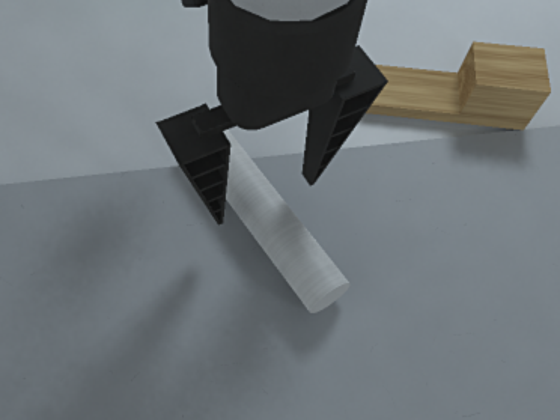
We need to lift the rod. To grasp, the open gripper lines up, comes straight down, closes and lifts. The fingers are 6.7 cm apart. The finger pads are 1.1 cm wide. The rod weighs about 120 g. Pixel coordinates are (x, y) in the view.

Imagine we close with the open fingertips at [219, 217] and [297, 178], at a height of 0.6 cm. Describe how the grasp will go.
It's held firmly, and lifts cleanly.
